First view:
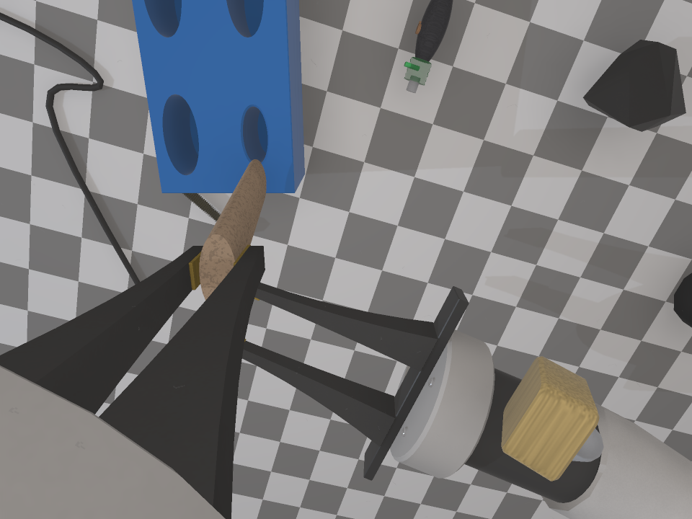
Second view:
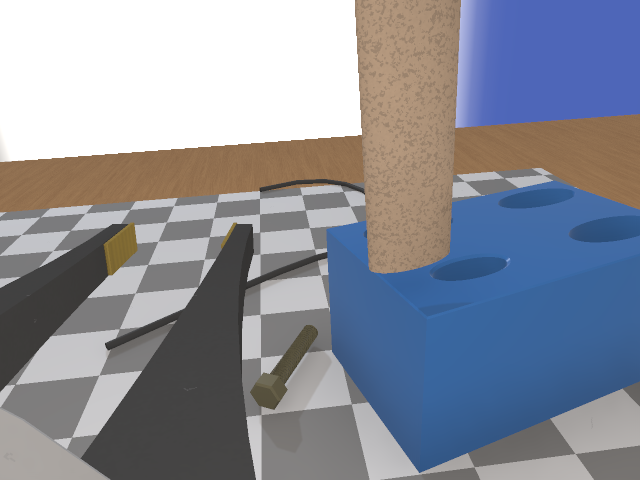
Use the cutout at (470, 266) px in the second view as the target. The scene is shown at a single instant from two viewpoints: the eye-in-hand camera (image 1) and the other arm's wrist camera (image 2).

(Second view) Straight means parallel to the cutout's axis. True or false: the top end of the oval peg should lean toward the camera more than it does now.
False

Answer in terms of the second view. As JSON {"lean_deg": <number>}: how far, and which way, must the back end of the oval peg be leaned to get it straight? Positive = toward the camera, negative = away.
{"lean_deg": -6}

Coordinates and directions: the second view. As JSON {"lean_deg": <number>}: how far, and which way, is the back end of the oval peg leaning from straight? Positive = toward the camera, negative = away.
{"lean_deg": 6}

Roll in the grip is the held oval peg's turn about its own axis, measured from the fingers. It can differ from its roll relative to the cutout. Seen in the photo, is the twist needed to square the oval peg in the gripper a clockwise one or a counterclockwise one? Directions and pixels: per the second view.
It's a counterclockwise twist.

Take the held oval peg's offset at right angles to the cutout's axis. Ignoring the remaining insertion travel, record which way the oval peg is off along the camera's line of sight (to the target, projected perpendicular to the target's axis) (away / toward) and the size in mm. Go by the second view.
Toward, 15.1 mm

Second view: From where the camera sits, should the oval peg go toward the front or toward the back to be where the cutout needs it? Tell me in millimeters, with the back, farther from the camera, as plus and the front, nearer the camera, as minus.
+15.1 mm

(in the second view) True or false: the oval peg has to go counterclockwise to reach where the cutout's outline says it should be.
True.

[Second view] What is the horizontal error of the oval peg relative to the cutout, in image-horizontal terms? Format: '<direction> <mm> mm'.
left 20.1 mm

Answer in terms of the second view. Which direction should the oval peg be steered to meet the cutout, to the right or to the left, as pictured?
It should be steered to the right.
